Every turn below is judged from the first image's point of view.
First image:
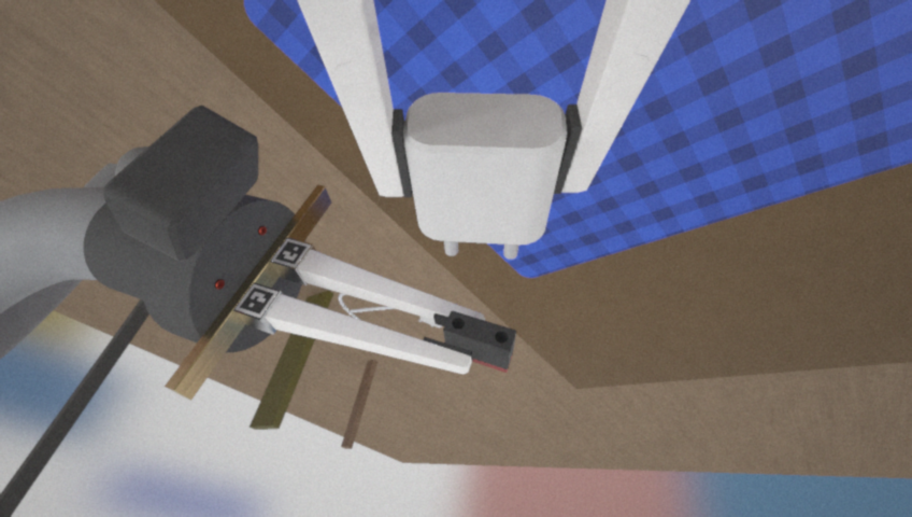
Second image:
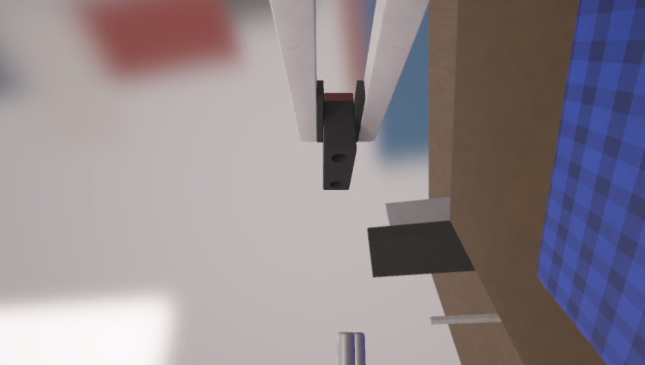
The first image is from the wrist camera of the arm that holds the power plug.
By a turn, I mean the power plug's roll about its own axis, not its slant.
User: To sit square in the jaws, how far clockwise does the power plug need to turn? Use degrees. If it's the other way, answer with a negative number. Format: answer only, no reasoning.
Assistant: -6
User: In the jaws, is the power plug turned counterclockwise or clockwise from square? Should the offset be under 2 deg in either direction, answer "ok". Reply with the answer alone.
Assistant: Clockwise
